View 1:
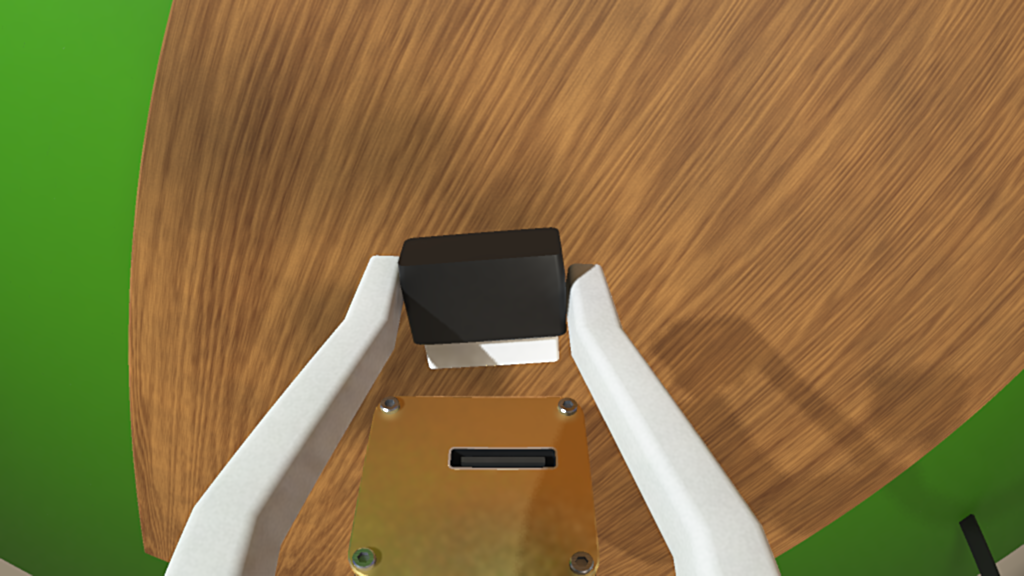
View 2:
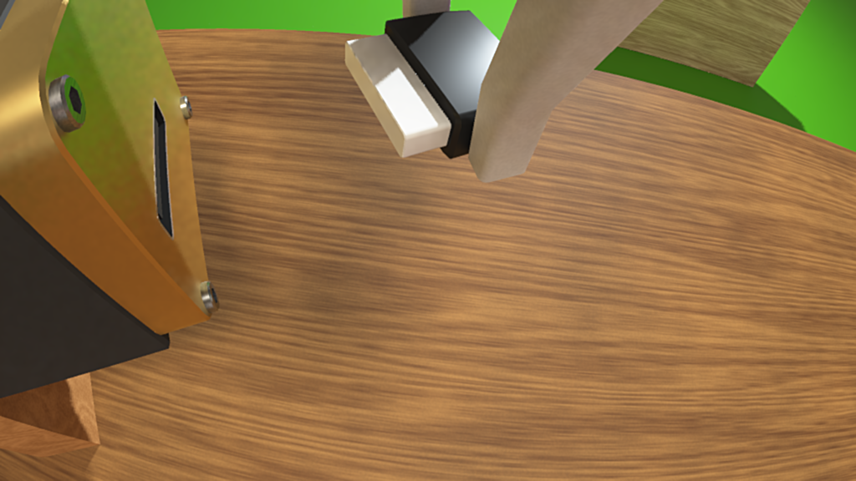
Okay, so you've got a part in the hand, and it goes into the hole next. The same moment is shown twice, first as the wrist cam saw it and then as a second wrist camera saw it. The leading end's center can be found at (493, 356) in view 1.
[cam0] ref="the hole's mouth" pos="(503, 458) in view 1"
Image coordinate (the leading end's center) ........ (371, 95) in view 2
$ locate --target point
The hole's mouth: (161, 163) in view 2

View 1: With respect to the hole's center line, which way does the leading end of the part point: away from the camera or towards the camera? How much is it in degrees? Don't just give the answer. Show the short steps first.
If it were straight, the part would be seen about 44° from end-on
It's seen about 49° from end-on
Its rear end leans 49 - 44 = 5° away from the camera, so its leading end points towards the camera
Final answer: 5 degrees towards
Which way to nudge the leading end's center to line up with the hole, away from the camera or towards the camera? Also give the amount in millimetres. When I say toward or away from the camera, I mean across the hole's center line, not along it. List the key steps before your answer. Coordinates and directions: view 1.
View 1: leading end at (493, 356), hole at (503, 458)
View 2: leading end at (371, 95), hole at (161, 163)
Let g be the gap along the axis, d the offset away from view 1's camera, and s the offset to the right in view 1
s ≈ -2.1 mm
In view 1 it looks 25.7 mm out along the axis: 0.56 g + 0.83 d + 0.01 s = 25.7
In view 2 it looks 44.6 mm out along the axis: 0.97 g + 0.18 d - 0.17 s = 44.6
Solving: g = 45.6 mm, d = 0.2 mm
Final answer: 0.2 mm towards
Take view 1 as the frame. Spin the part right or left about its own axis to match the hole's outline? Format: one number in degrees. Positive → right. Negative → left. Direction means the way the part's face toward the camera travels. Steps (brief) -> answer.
Across its leading end, its midline runs from (430, 360) to (558, 352)
Matched to the hole, that would run from (430, 360) to (558, 352)
So it's rolled about 0°
Final answer: 0
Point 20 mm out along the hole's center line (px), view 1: (502, 419)
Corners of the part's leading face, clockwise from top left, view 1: (431, 351), (557, 343), (559, 361), (429, 369)
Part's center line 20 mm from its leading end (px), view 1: (485, 292)
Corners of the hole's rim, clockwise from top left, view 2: (154, 98), (165, 120), (173, 239), (157, 219)
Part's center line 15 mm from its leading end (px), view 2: (434, 80)
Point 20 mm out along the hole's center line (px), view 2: (253, 133)
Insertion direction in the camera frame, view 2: [-0.93, 0.29, -0.24]
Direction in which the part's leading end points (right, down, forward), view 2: [-0.88, 0.32, -0.34]
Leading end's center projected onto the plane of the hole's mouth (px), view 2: (160, 155)
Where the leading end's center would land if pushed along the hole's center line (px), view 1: (496, 458)
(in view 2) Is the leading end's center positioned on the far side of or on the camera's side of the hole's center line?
Far side
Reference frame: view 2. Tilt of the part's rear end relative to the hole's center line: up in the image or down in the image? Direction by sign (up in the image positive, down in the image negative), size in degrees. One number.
1
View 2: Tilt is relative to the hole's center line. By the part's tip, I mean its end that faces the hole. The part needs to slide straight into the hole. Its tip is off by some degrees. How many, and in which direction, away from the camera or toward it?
6 degrees, toward the camera.
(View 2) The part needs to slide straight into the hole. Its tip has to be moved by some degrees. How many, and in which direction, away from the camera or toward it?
6 degrees, away from the camera.
